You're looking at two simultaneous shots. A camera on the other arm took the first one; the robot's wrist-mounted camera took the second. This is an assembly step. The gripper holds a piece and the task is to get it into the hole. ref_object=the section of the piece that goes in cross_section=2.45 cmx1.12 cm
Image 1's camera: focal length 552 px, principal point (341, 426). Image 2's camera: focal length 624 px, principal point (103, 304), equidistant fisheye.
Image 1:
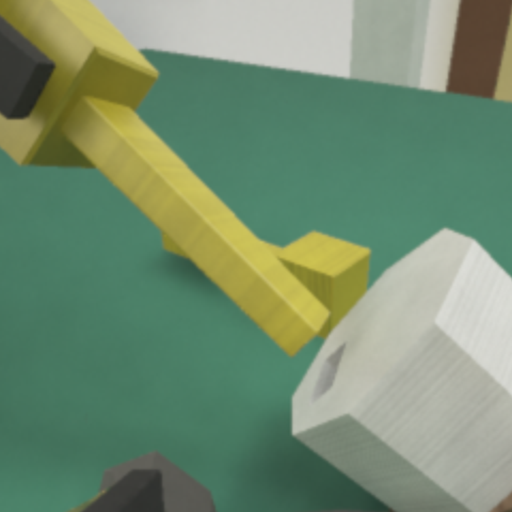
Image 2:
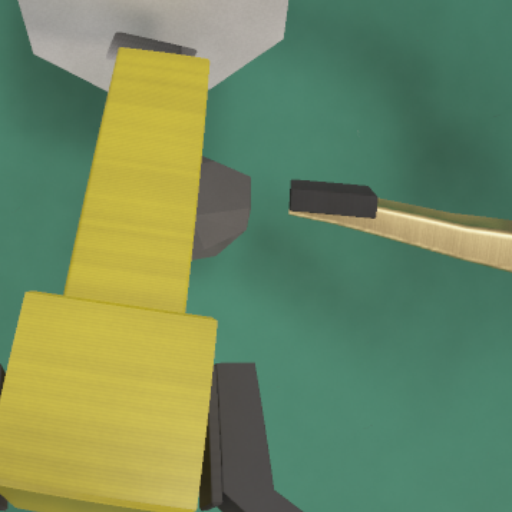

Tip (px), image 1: (312, 334)
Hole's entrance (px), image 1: (327, 373)
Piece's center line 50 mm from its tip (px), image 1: (182, 205)
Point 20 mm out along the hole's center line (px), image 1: (277, 331)
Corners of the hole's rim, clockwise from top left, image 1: (324, 360), (346, 340), (331, 387), (307, 407)
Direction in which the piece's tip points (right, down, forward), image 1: [0.70, 0.68, 0.21]
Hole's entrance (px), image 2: (151, 53)
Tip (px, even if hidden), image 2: (162, 66)
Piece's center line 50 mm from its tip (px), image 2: (139, 216)
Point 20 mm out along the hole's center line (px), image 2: (154, 104)
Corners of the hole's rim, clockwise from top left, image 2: (115, 31), (198, 50), (183, 75), (104, 58)
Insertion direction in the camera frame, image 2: [0.00, -0.92, 0.39]
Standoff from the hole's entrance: 12 mm
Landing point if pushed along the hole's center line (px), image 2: (160, 36)
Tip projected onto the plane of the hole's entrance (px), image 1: (342, 360)

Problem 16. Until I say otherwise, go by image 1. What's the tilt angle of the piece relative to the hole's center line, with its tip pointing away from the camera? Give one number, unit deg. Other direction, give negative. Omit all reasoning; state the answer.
-8

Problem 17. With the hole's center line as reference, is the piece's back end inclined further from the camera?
Yes

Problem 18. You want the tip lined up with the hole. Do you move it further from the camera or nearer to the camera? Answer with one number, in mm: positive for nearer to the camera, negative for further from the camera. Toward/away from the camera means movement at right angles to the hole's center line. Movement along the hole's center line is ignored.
-4

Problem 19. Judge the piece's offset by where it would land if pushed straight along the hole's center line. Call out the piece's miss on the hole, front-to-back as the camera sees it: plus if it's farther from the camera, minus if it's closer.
-4 mm

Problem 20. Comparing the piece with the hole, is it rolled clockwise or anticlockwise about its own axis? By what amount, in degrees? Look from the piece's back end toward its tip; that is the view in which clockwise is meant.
Anticlockwise, 16°

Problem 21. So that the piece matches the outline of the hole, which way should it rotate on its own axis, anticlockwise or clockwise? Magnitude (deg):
Clockwise, 16°

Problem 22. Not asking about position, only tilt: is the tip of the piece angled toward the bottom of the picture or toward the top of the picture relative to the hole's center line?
Down

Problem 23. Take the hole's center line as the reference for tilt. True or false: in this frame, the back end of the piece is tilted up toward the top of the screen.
True

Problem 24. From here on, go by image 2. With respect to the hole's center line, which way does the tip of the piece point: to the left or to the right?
Right

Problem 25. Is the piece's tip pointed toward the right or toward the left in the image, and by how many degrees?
Toward the right, 9°
